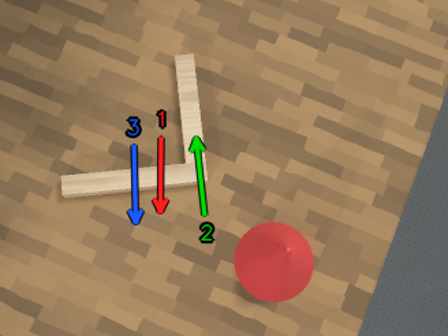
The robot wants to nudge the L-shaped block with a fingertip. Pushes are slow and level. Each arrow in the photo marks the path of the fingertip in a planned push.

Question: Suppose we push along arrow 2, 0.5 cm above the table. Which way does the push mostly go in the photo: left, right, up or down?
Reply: up

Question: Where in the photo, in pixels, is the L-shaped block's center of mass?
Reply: (159, 148)

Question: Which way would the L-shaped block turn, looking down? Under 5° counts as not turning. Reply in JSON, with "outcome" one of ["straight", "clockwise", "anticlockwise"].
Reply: {"outcome": "anticlockwise"}
